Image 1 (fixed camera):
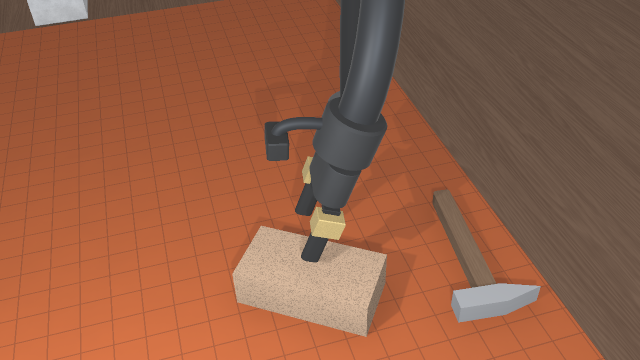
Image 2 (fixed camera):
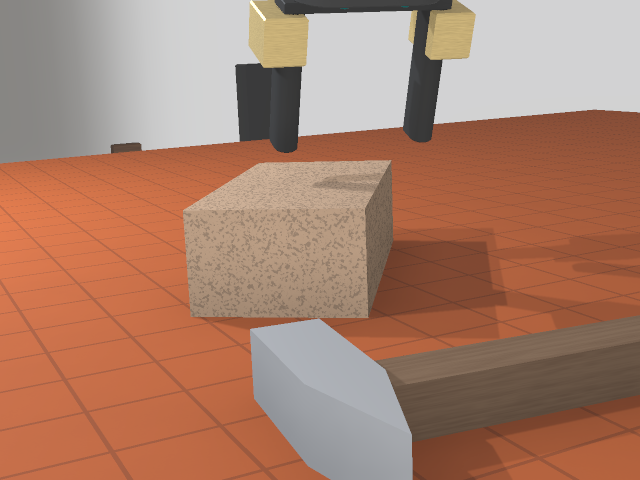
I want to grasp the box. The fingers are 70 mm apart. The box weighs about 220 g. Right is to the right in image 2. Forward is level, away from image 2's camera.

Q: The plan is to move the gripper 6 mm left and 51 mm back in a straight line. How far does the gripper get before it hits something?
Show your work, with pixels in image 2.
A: Path of the gripper's tip: (351, 139) to (344, 149)
Height above the table: 78 mm to 78 mm
Nothing is in the way.
Answer: All the way
